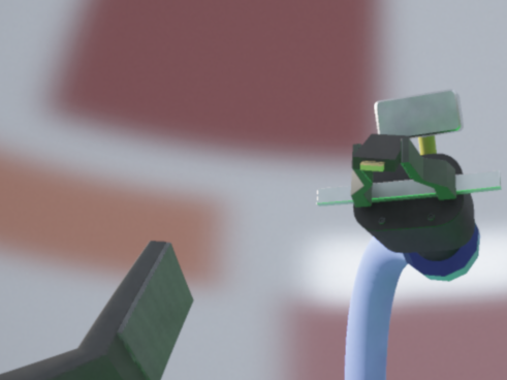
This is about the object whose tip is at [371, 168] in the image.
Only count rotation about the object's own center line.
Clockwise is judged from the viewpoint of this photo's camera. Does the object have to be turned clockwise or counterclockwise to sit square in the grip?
Counterclockwise
